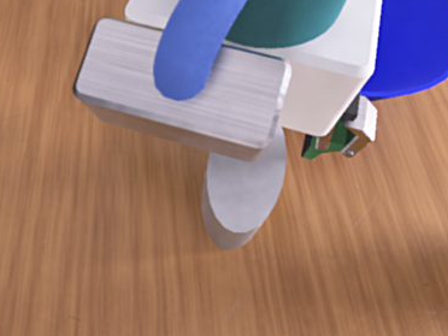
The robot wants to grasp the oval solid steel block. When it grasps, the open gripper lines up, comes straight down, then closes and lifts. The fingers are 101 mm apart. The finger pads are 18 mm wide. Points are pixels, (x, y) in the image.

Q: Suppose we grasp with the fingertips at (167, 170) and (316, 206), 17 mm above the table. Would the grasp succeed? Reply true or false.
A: true
